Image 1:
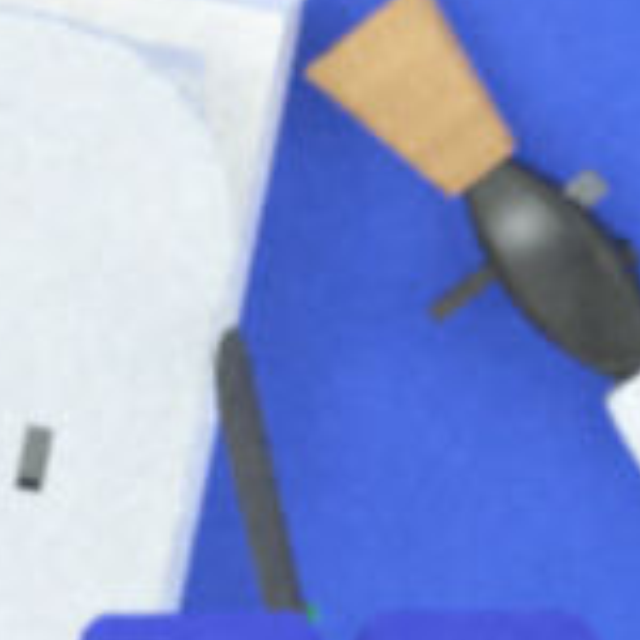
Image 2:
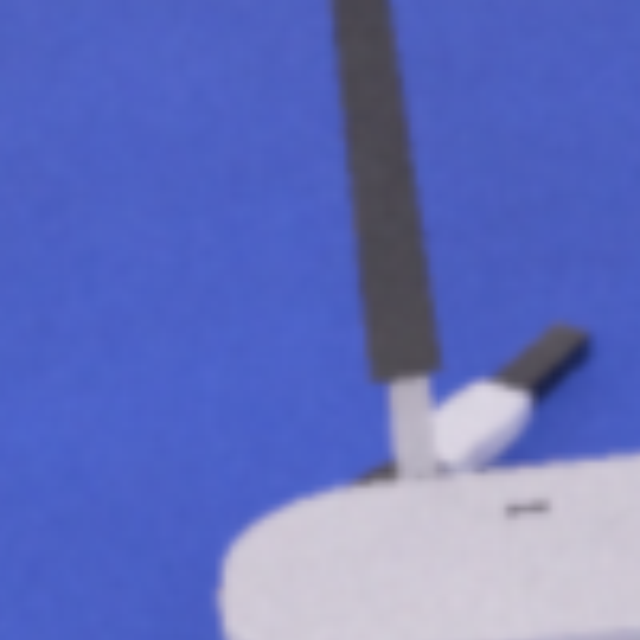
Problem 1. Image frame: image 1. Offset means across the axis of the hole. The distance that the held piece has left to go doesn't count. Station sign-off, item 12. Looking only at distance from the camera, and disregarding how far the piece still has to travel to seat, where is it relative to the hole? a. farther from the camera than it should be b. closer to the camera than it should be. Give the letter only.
b
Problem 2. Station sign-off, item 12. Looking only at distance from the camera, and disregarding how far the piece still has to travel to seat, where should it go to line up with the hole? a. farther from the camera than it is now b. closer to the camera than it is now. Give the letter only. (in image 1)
a
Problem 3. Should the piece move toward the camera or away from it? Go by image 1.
away
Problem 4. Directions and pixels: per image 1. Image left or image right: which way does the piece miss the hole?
Image right
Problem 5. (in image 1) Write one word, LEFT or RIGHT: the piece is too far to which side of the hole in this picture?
RIGHT
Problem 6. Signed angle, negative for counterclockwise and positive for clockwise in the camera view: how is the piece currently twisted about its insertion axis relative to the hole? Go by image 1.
-14°
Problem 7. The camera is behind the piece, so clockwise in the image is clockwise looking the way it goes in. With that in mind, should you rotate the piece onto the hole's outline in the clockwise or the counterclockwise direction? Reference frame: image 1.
Rotate it in the clockwise direction.
